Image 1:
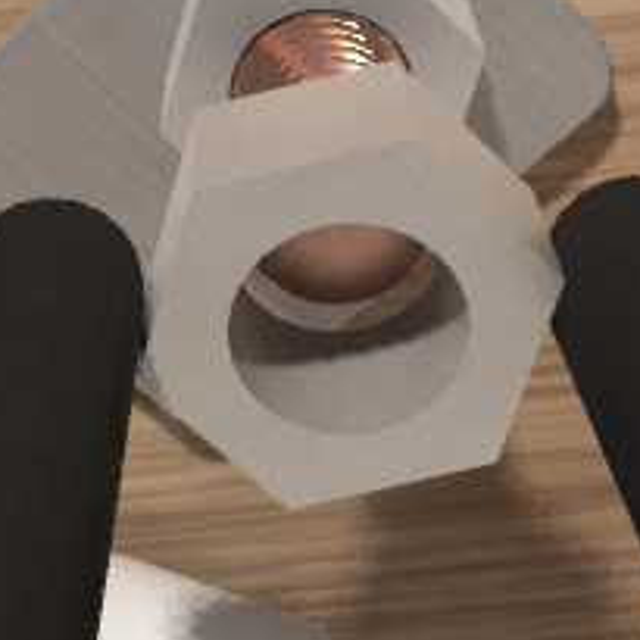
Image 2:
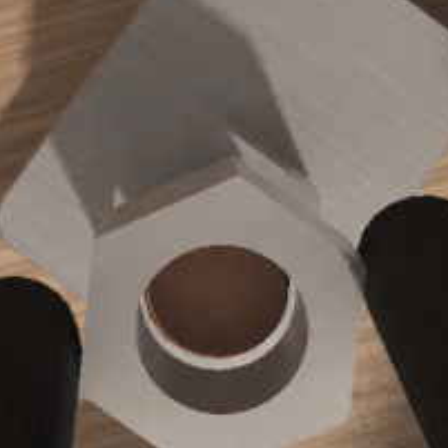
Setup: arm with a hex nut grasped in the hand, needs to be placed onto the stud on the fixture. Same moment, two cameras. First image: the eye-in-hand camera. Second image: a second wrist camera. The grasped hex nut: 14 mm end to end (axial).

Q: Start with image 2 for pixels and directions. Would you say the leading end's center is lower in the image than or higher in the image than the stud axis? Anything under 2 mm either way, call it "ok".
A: ok

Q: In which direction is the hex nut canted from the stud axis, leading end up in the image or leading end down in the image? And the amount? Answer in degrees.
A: 0°

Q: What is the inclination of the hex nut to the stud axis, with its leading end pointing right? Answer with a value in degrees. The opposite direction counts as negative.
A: 0
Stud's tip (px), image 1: [336, 219]
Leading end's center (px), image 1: [337, 235]
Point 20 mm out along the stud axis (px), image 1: [352, 364]
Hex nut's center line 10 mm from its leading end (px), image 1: [345, 304]
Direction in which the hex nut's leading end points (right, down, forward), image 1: [-0.03, -0.35, 0.94]
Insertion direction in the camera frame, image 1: [-0.02, -0.36, 0.93]
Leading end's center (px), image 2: [217, 293]
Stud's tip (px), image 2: [217, 289]
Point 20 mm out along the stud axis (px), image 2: [223, 342]
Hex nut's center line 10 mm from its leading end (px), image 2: [220, 319]
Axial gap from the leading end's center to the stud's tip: 2.4 mm
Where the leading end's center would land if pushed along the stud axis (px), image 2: [217, 288]
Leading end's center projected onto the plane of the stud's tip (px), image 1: [336, 221]
